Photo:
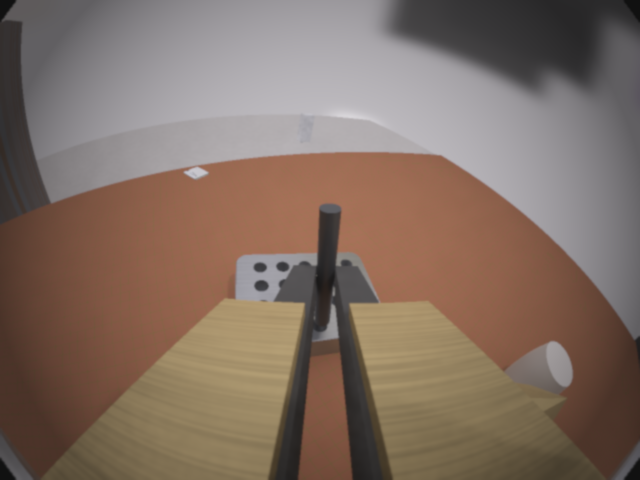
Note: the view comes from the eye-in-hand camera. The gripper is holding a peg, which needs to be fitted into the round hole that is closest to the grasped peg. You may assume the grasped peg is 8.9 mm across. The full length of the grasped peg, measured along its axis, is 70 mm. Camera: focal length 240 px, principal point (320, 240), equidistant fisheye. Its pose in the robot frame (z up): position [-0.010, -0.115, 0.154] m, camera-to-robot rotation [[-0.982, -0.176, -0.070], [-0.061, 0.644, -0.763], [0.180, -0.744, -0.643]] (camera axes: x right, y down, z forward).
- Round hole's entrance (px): (319, 325)
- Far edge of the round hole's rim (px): (322, 318)
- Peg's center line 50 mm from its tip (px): (327, 249)
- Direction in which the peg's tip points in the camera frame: [-0.04, 0.83, 0.55]
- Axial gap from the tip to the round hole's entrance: 0.8 cm
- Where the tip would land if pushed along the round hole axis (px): (319, 326)

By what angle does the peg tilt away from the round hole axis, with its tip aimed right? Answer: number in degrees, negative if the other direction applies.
9.8

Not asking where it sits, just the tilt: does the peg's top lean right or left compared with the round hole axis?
Left

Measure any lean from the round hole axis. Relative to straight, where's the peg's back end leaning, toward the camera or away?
It's leaning away from the camera.

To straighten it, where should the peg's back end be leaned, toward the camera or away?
It should be leaned toward the camera.

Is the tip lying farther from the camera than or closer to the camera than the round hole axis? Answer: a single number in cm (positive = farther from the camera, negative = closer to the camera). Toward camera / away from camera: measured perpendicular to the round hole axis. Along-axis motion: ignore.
-0.1

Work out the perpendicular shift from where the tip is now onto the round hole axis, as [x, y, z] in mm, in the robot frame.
[0.1, -1.0, 0.0]

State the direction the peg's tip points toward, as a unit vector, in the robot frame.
[-0.15, 0.12, -0.98]

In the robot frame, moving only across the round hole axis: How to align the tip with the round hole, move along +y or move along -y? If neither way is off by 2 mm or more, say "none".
none
